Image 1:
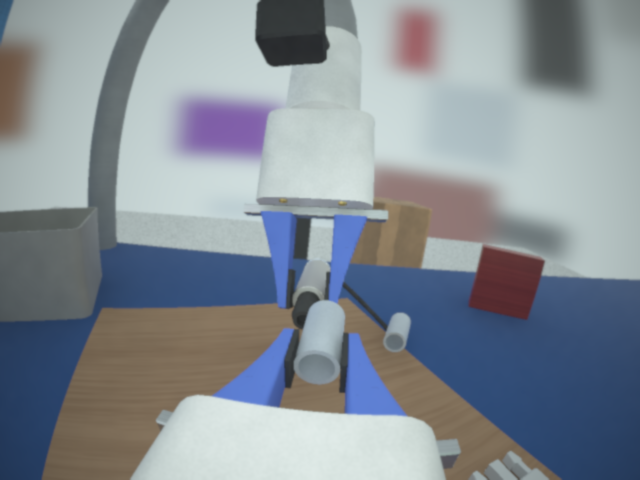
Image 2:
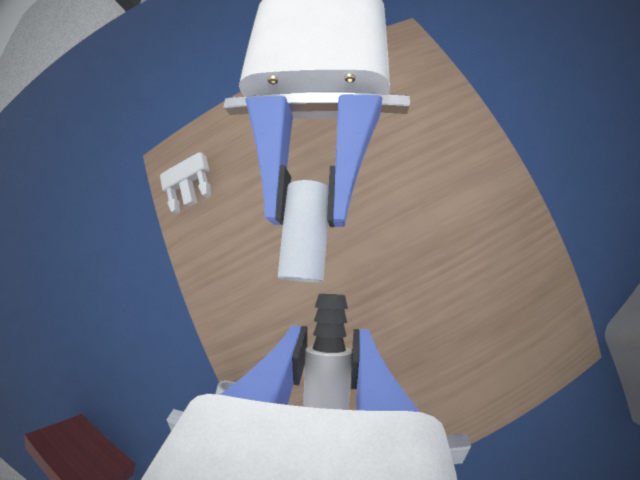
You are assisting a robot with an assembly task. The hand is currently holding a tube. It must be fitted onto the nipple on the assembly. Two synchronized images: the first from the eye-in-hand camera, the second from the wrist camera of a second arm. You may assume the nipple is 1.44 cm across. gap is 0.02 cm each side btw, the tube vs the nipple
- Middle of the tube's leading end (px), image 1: (326, 316)
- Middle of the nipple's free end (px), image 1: (302, 320)
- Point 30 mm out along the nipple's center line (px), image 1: (293, 352)
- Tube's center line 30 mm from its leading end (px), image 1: (319, 353)
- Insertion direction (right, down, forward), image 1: [0.07, -0.25, 0.97]
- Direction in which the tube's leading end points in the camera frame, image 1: [0.10, -0.32, 0.94]
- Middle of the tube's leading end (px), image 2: (300, 279)
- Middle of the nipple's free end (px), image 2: (331, 294)
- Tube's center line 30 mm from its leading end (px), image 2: (307, 209)
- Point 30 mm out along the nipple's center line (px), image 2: (335, 224)
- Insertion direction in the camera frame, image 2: [-0.05, 0.99, -0.12]
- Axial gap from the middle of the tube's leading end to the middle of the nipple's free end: 6 mm
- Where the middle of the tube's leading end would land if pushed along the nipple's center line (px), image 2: (299, 293)
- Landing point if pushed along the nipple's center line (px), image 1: (327, 311)
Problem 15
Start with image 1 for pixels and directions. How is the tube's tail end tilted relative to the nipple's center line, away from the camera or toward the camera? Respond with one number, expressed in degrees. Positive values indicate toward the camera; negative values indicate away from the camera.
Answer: -5
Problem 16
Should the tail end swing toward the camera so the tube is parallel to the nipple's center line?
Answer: Yes
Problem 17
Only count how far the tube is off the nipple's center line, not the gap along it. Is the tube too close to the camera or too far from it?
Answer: Too close
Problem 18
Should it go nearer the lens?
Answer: No
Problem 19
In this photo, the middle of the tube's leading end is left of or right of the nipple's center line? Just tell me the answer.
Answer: Right
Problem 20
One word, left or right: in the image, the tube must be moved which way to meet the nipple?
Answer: left
